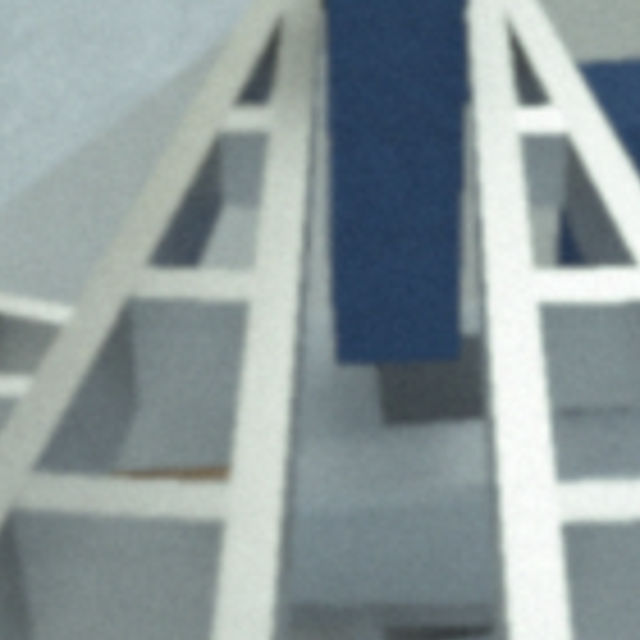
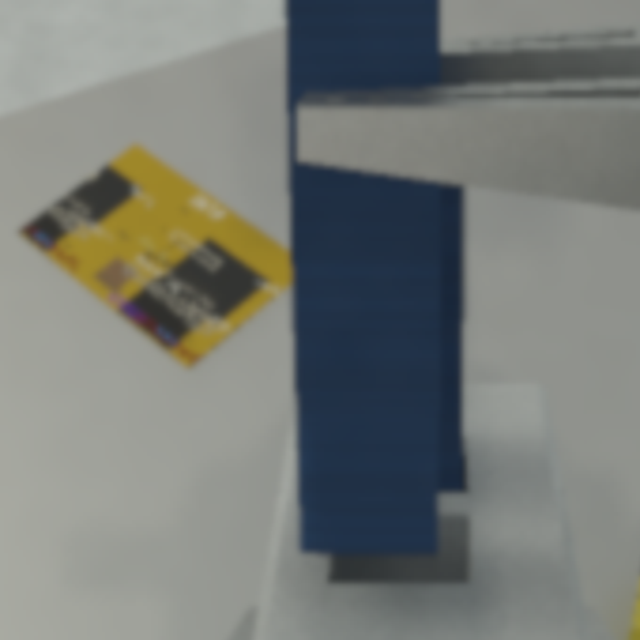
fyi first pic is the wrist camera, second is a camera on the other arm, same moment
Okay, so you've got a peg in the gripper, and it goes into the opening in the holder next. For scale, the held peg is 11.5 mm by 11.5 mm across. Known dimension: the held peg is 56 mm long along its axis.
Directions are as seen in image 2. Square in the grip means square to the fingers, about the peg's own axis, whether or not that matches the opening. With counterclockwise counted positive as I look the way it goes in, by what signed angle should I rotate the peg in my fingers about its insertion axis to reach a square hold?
-4.8°

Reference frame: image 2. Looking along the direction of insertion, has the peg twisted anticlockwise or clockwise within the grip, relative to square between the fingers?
anticlockwise

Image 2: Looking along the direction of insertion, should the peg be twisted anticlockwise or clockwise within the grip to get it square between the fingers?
clockwise

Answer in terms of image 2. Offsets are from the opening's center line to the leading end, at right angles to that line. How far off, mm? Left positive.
2.6 mm

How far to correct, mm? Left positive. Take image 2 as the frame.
-2.6 mm

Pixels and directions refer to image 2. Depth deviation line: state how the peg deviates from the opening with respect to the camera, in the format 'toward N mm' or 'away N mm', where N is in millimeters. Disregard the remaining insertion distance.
toward 4.6 mm
